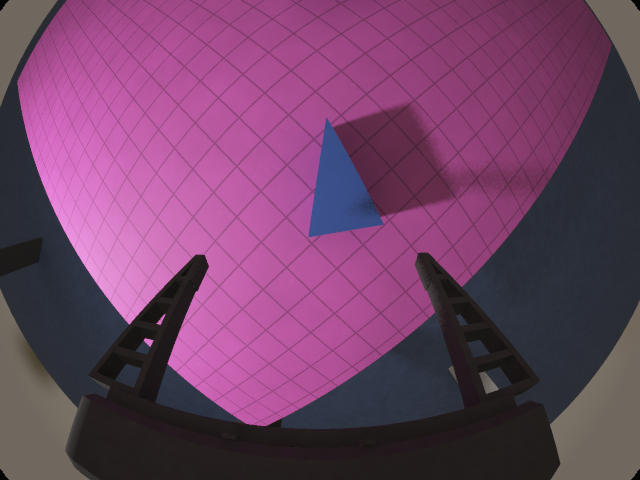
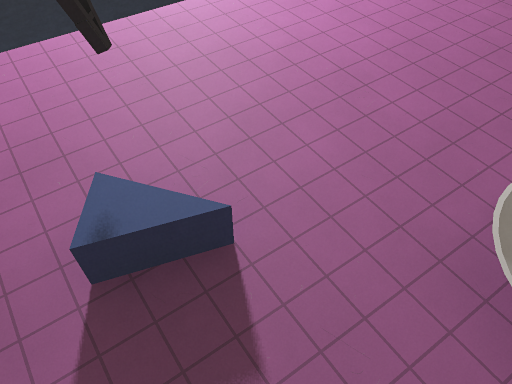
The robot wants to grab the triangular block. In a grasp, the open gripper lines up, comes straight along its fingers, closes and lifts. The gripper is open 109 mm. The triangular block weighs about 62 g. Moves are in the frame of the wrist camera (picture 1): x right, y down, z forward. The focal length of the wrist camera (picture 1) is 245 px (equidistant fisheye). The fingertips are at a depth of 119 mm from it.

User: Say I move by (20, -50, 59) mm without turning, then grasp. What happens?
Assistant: It's held firmly, and lifts cleanly.

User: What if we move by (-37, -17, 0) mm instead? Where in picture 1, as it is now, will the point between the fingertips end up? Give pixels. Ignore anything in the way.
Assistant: (236, 226)

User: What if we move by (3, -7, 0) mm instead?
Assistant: (315, 246)

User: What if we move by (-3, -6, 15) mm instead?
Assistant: (305, 247)

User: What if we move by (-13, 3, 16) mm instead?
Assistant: (286, 264)
